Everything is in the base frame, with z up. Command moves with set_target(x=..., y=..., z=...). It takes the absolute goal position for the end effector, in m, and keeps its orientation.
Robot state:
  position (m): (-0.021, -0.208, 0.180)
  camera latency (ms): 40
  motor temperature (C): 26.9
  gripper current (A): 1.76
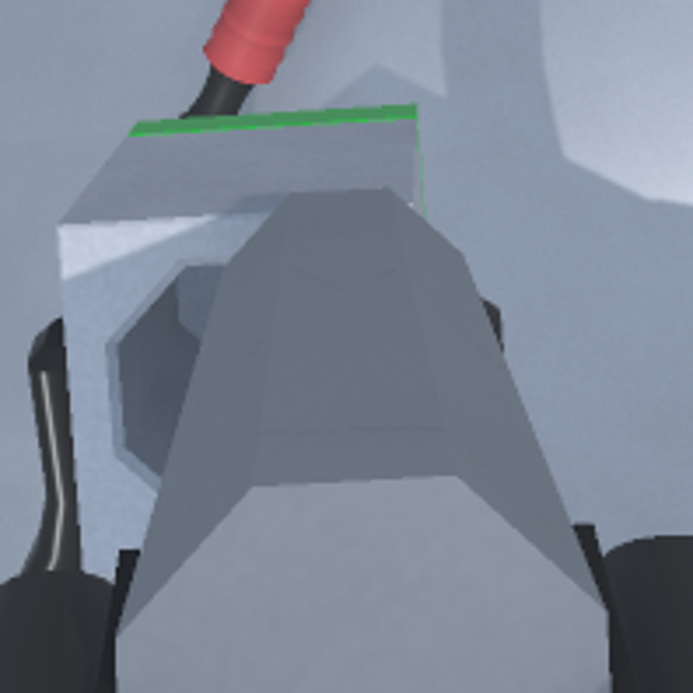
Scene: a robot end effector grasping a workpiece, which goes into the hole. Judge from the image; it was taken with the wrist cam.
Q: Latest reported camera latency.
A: 40 ms
